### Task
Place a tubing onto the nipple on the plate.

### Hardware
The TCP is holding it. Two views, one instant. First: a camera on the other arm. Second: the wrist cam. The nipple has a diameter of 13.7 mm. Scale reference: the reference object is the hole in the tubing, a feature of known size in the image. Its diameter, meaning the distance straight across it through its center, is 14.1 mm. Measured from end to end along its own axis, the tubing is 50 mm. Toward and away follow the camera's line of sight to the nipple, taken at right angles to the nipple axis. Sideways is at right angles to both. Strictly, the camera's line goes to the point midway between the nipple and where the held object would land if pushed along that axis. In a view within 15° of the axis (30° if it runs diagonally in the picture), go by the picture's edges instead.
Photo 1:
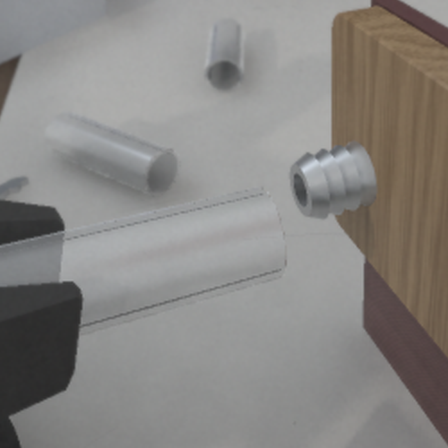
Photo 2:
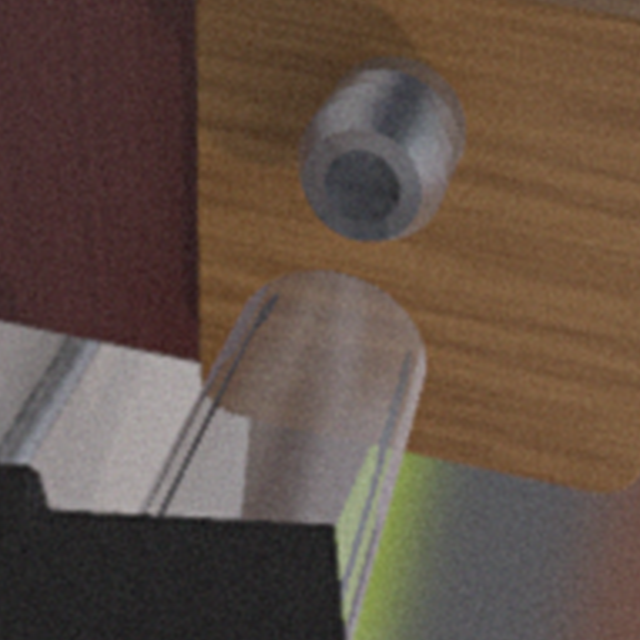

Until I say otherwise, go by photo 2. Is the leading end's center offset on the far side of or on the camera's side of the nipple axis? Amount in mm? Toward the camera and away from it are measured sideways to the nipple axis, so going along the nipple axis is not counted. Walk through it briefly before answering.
Photo 2: leading end at (330, 353), nipple at (362, 187)
Photo 1: leading end at (269, 232), nipple at (300, 190)
Let g be the gap along the axis, d the offset away from photo 2's camera, and s the offset to the right in photo 2
s ≈ 4.2 mm
In photo 2 it looks 13.6 mm out along the axis: 0.48 g + 0.87 d - 0.03 s = 13.6
In photo 1 it looks 7.3 mm out along the axis: 0.95 g - 0.18 d - 0.27 s = 7.3
Solving: g = 10.7 mm, d = 9.8 mm
Final answer: far side, 9.8 mm
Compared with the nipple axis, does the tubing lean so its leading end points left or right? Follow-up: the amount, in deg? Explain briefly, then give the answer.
Leading end at (330, 353)
20 mm back along its center line: (272, 502)
If it were straight, that would be at (260, 499)
The difference has a component of 12.4 px right
At about 13.65 px/mm, that's 12.4 / 13.65 = 0.9 mm
Its tail end leans asin(0.9 / 20) = 3° that way, so its leading end points left
Final answer: left, 3 degrees
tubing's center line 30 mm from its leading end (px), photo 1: (96, 276)
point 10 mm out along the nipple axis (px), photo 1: (252, 203)
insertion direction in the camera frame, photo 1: [0.89, -0.20, 0.41]
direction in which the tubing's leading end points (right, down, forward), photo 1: [0.89, -0.15, 0.43]
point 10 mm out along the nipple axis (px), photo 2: (332, 240)
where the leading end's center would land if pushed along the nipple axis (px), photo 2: (360, 292)
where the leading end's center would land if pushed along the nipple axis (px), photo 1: (323, 216)
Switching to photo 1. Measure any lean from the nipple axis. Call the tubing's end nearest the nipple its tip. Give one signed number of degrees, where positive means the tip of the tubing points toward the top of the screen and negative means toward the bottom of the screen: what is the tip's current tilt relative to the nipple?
-2
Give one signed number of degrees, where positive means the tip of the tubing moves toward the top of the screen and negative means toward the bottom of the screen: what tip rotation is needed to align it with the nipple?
2
